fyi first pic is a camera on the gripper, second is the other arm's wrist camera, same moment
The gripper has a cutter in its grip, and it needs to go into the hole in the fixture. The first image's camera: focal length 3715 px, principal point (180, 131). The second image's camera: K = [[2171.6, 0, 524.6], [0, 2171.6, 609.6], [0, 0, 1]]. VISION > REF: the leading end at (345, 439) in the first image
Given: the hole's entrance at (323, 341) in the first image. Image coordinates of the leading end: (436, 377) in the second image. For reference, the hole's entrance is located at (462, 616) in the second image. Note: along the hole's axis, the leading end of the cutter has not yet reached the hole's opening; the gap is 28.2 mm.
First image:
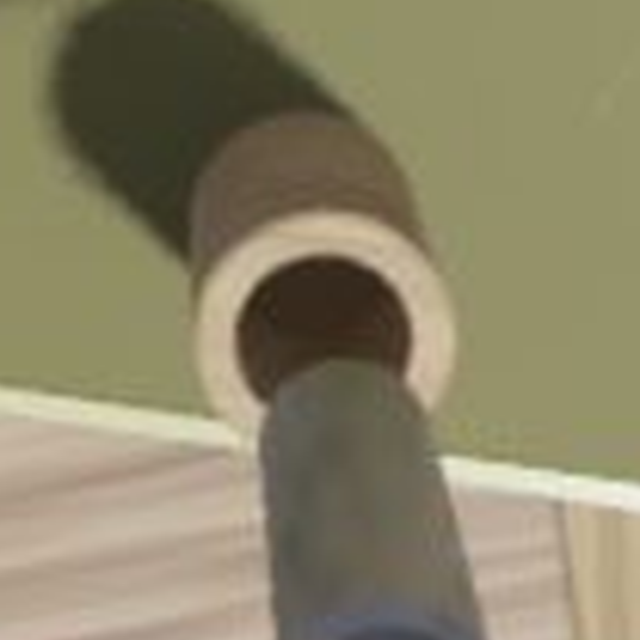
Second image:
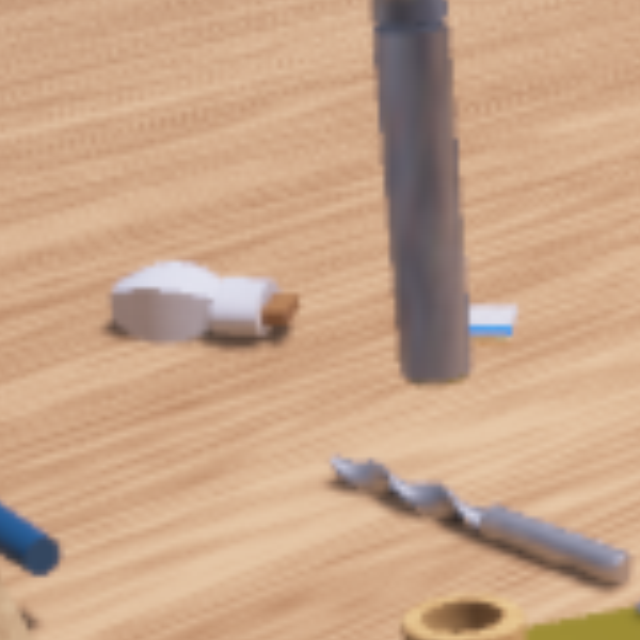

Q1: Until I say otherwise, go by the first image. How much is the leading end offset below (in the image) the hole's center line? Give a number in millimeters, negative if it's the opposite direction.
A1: -1.9
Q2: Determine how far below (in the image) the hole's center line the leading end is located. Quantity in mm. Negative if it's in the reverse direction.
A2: -1.9
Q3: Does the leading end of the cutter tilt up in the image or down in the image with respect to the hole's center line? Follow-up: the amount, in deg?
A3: 0°
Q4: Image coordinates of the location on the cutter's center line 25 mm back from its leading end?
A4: (372, 598)
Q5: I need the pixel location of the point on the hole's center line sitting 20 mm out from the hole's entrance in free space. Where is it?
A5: (338, 434)
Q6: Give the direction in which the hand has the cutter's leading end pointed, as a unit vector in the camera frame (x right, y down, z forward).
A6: [0.00, -0.18, 0.98]
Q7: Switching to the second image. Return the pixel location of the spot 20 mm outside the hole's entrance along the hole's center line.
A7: (450, 452)
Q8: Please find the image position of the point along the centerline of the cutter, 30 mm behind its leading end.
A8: (416, 105)
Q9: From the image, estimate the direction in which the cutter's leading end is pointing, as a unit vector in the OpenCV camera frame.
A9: [0.06, 0.92, 0.38]
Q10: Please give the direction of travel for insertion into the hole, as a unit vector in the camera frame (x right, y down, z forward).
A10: [0.06, 0.92, 0.38]
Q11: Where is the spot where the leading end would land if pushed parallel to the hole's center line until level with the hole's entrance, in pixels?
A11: (454, 611)
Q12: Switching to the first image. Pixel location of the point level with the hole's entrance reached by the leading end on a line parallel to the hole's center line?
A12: (322, 306)
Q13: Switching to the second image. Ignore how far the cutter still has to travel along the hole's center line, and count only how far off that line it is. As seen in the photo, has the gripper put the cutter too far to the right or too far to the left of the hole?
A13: It has put it too far to the left.
